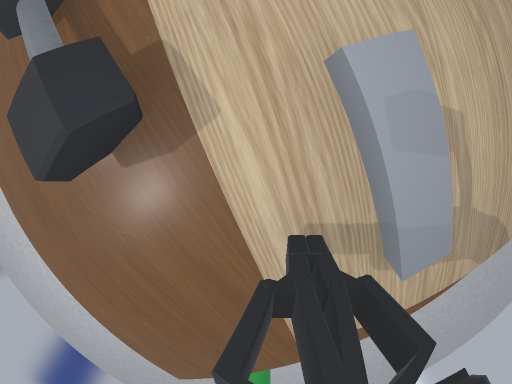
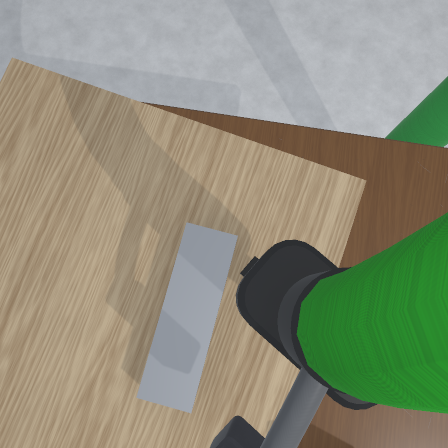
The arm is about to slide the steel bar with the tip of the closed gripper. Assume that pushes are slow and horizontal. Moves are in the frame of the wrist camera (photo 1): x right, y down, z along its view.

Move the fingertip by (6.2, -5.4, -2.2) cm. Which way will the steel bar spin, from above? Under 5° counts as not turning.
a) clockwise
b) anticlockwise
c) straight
c

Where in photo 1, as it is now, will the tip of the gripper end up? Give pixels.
(411, 159)

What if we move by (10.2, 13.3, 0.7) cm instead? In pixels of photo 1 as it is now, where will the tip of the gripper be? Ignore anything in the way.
(392, 366)
